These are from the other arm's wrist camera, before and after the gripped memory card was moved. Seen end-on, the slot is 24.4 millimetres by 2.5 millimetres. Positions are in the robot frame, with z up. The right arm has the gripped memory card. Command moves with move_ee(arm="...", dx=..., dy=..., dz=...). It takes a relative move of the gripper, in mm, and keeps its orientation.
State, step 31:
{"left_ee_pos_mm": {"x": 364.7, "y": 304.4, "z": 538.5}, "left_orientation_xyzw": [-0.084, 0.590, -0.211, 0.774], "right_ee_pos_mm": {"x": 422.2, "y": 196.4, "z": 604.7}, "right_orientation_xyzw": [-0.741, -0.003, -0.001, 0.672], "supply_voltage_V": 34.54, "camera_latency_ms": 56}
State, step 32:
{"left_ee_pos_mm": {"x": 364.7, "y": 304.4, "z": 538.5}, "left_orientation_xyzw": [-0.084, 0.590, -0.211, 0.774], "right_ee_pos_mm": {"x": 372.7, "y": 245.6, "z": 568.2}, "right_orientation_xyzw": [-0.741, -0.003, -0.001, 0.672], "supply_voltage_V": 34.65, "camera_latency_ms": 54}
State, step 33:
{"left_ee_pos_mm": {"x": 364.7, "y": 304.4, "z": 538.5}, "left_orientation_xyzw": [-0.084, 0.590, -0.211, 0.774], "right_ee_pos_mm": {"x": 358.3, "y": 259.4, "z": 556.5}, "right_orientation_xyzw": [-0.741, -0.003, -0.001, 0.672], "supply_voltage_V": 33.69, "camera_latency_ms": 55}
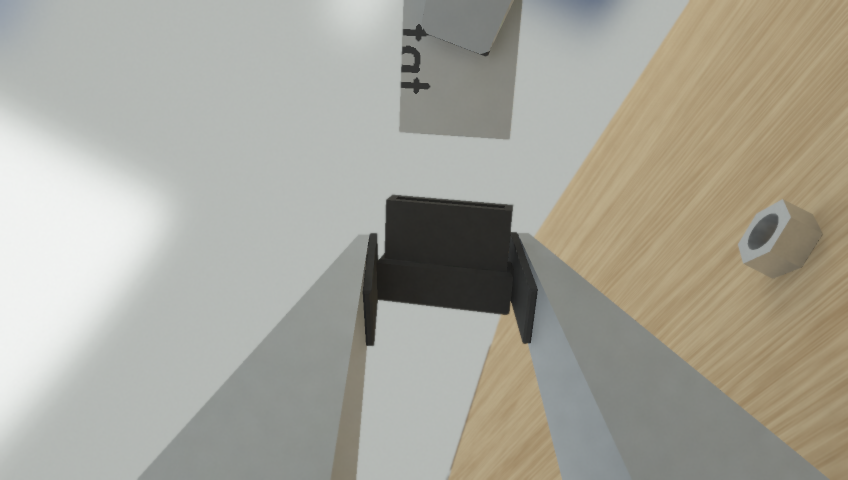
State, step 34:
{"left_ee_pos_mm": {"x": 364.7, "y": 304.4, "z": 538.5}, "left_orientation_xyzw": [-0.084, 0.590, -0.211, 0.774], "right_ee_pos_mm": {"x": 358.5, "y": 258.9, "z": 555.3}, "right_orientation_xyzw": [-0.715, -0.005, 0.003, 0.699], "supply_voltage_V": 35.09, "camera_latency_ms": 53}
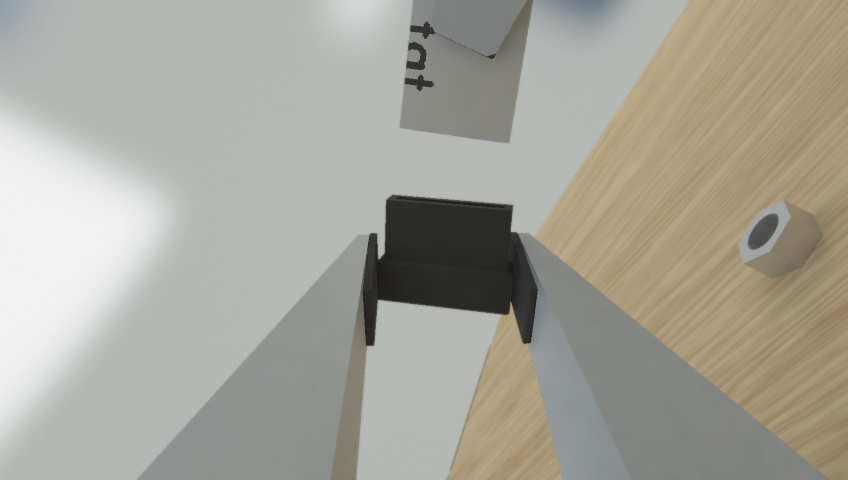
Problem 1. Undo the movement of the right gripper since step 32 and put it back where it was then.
move_ee(arm="right", dx=14.2, dy=-13.3, dz=12.9)
